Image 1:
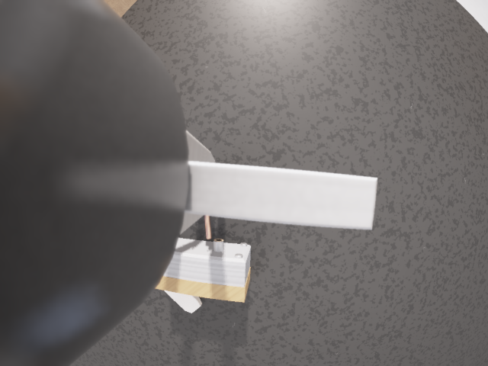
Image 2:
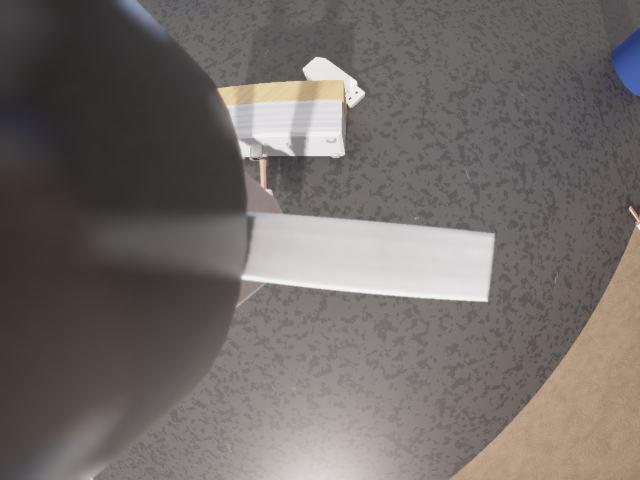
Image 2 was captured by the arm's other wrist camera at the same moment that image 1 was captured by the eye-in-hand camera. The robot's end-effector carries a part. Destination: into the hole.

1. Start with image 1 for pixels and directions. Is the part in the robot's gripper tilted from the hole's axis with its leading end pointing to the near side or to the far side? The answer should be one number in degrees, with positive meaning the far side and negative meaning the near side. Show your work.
If it were straight, the part would be seen about 75° from end-on
It's seen about 78° from end-on
Its rear end leans 78 - 75 = 3° to the far side, so its leading end points to the near side
Answer: -3
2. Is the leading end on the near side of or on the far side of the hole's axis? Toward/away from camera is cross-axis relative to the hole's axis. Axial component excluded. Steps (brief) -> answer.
Image 1: leading end at (209, 238), hole at (218, 240)
Image 2: leading end at (262, 159), hole at (255, 159)
Let g be the gap along the axis, d the offset away from image 1's camera, and s the offset to the right in image 1
s ≈ -7.0 mm
In image 1 it looks 0.8 mm out along the axis: 0.96 g + 0.27 d + 0.01 s = 0.8
In image 2 it looks 3.9 mm across the axis (right is positive): 0.56 d - 0.83 s = 3.9
Solving: g = 1.9 mm, d = -3.4 mm
Answer: near side
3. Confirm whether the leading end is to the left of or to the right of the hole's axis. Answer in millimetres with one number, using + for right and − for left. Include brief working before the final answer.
Leading end at (209, 238), hole at (218, 240)
Gap along the axis ≈ 1.8 mm
Pushed straight in, it lands at (209, 241)
Its miss has a component of 9.5 px left
Scale that way ≈ 1.37 px/mm
Offset = 9.5 / 1.37 = 6.9 mm
Answer: -6.9
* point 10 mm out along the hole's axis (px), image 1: (219, 227)
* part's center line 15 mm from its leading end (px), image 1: (207, 218)
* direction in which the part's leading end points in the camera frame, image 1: [0.08, 1.00, -0.01]
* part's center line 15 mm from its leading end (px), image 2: (264, 185)
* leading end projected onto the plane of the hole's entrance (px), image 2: (262, 156)
